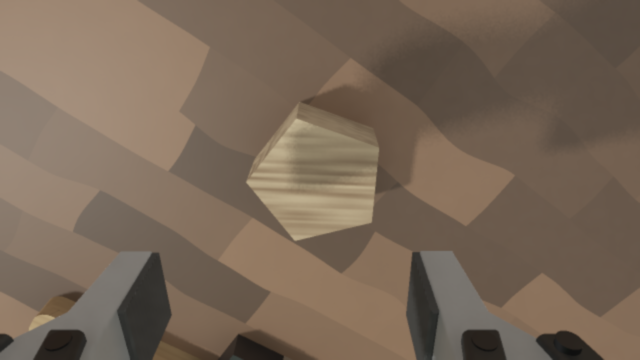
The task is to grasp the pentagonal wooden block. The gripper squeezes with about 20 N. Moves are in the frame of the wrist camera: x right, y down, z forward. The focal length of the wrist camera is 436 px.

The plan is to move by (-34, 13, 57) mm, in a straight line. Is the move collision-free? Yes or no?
Yes

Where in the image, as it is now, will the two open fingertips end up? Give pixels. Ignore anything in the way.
(129, 282) and (291, 282)

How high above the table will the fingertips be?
22 mm

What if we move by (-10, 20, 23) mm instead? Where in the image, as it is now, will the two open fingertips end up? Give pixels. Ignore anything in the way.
(159, 330) and (360, 330)

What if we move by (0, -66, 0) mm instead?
(166, 31) and (408, 29)

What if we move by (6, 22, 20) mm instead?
(208, 342) and (415, 342)
